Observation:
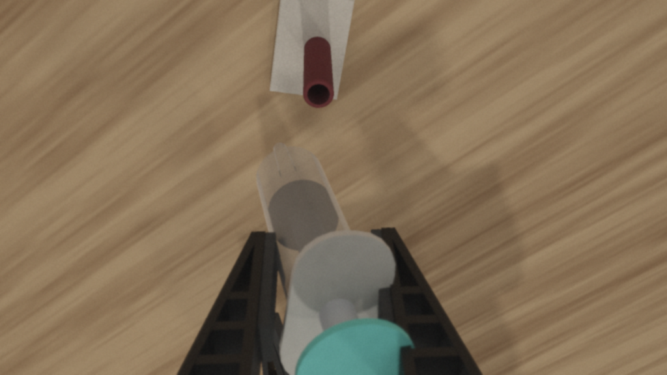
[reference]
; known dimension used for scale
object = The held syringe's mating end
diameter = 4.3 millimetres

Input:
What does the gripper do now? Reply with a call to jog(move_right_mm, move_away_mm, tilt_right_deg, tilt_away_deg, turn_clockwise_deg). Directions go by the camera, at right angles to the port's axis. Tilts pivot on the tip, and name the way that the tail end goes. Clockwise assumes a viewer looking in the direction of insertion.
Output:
jog(10.5, -4.4, -11, 4, 0)

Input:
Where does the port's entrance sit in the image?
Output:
x=318, y=94

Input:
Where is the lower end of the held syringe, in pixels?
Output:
x=279, y=148

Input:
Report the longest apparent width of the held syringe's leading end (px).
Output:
13

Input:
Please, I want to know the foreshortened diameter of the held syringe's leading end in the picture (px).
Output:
11

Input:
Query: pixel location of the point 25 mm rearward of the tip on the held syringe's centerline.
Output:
x=295, y=193

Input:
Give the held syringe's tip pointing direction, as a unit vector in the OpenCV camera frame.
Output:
[-0.22, -0.47, 0.85]

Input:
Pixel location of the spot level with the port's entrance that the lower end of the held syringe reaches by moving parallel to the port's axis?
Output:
x=283, y=106

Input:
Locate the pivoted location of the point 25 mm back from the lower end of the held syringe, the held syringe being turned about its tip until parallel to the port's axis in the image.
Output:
x=275, y=200
